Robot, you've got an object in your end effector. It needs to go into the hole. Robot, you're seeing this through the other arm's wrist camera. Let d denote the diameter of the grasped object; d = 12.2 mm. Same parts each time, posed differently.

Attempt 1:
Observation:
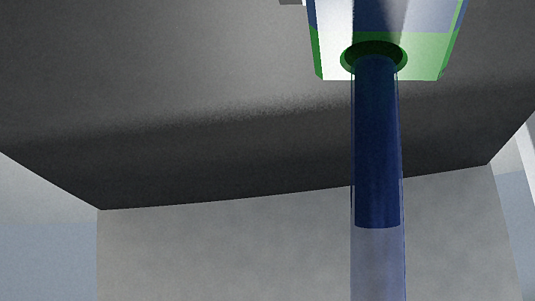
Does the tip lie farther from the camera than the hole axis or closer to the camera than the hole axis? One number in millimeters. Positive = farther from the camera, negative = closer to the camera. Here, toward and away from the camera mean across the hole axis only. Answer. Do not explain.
0.0
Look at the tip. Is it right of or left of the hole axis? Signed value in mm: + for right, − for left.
0.0

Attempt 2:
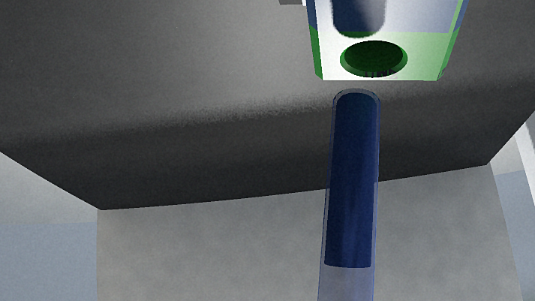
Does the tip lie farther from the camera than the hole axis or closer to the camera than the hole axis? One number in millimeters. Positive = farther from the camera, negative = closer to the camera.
1.3
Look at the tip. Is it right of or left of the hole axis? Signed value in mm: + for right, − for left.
-4.6

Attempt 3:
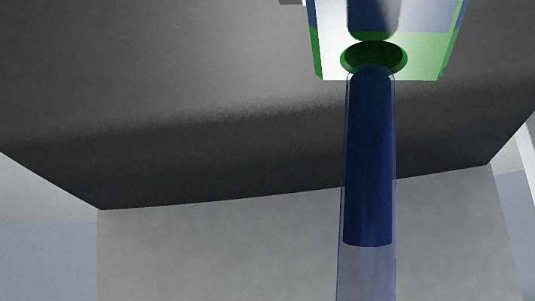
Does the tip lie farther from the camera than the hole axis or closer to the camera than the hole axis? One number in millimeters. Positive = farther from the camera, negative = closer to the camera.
-2.9
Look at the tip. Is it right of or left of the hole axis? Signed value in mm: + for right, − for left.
-0.9

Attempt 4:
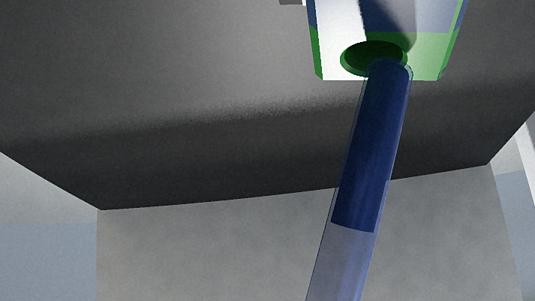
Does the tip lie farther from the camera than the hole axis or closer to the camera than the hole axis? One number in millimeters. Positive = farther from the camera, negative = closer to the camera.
-1.2
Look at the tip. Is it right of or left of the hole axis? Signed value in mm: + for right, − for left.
4.5

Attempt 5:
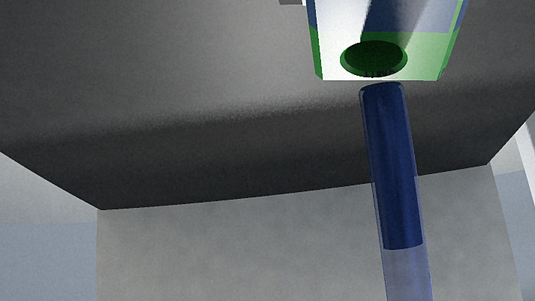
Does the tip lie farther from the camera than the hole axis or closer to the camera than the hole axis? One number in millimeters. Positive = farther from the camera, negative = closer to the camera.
2.5
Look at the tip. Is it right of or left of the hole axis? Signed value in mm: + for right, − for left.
1.6

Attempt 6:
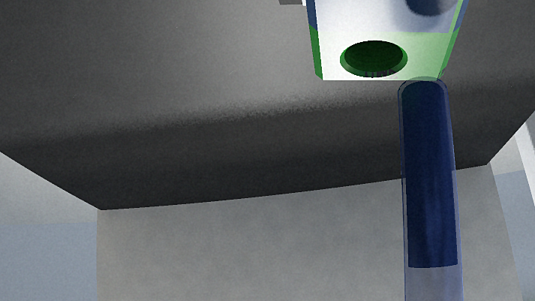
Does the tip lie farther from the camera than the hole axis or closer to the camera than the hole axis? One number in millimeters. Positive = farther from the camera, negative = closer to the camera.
-4.8
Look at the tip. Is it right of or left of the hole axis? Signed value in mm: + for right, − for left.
11.9

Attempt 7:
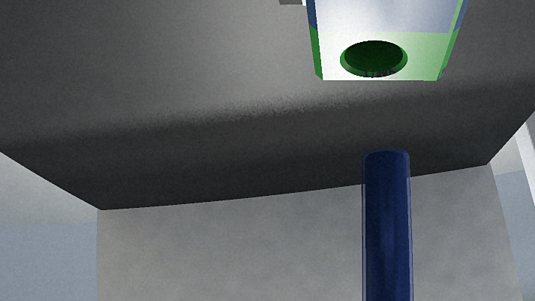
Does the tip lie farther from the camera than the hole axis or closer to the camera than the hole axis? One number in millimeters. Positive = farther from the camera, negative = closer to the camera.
5.9
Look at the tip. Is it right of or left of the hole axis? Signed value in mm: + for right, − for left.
2.2

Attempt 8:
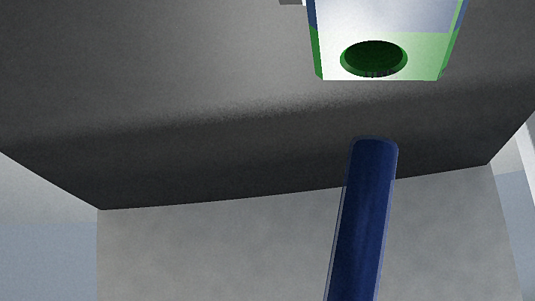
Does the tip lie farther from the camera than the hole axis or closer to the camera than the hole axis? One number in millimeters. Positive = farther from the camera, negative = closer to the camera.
2.4
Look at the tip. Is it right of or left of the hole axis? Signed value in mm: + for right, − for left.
-0.2
